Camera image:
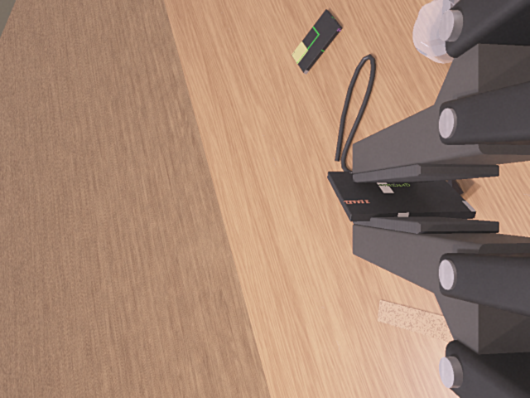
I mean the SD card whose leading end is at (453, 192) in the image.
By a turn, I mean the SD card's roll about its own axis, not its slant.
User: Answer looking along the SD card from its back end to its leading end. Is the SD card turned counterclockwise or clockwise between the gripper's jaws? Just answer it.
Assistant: Clockwise
